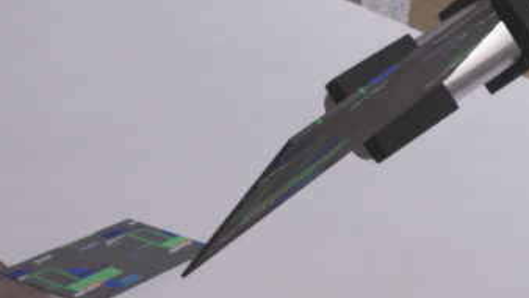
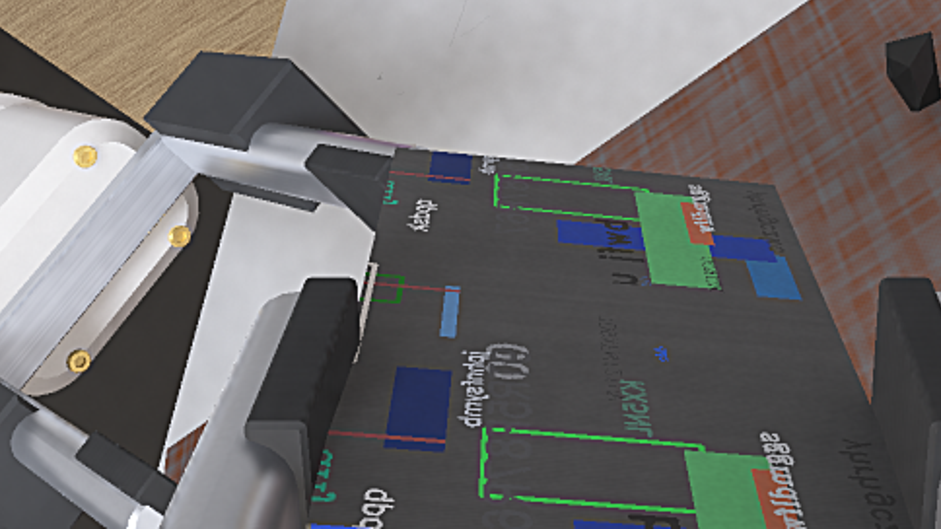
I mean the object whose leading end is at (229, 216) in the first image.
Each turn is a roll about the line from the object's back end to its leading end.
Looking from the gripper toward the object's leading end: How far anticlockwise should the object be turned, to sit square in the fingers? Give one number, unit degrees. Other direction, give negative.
8
